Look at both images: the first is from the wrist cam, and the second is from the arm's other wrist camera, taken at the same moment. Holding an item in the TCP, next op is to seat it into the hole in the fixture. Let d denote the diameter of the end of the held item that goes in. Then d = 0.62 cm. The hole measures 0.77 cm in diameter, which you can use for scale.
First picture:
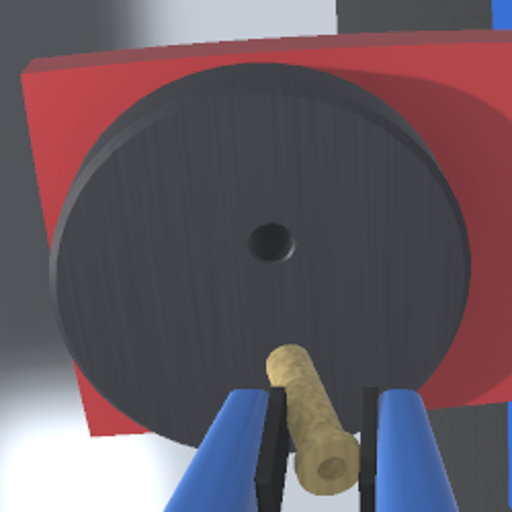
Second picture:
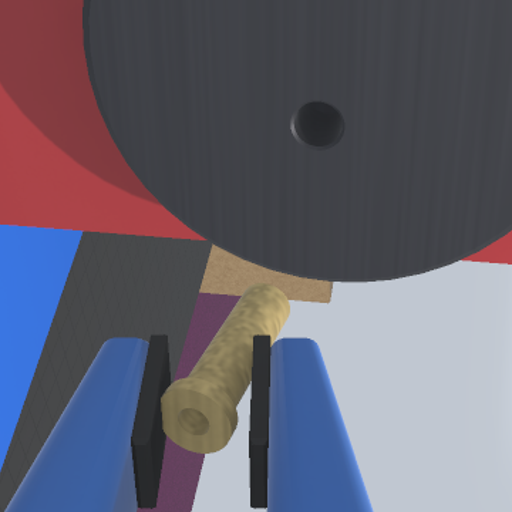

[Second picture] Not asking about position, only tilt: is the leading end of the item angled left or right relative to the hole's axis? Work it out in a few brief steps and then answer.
Leading end at (266, 304)
20 mm back along its center line: (203, 405)
If it were straight, that would be at (234, 410)
The difference has a component of 30.6 px left
At about 9.48 px/mm, that's 30.6 / 9.48 = 3.2 mm
Its tail end leans asin(3.2 / 20) = 9° that way, so its leading end points right
Answer: right
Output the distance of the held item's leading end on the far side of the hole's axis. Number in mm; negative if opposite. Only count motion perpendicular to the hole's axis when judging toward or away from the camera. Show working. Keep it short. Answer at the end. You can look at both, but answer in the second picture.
The second picture: leading end at (266, 304), hole at (317, 125)
The first picture: leading end at (287, 363), hole at (271, 243)
Let g be the gap along the axis, d the offset away from the second picture's camera, and s the offset to the right in the second picture
s ≈ 0.4 mm
In the second picture it looks 22.5 mm out along the axis: 0.42 g + 0.91 d = 22.5
In the first picture it looks 16.5 mm out along the axis: 0.45 g - 0.86 d - 0.24 s = 16.5
Solving: g = 44.7 mm, d = 4.1 mm
Answer: 4.1
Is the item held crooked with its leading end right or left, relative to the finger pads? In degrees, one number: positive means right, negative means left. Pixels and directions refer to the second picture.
18
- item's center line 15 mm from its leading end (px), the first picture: (315, 429)
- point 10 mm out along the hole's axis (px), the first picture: (274, 269)
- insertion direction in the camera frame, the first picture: [-0.15, -0.51, 0.84]
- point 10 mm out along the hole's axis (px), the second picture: (309, 152)
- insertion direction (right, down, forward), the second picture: [0.15, -0.51, 0.85]
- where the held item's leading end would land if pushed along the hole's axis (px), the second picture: (313, 148)
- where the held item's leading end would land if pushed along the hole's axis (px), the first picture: (273, 223)
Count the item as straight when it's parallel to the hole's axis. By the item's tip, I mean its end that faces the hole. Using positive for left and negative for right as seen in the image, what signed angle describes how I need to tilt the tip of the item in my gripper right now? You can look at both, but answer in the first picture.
-10°
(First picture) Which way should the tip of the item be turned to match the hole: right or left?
Right
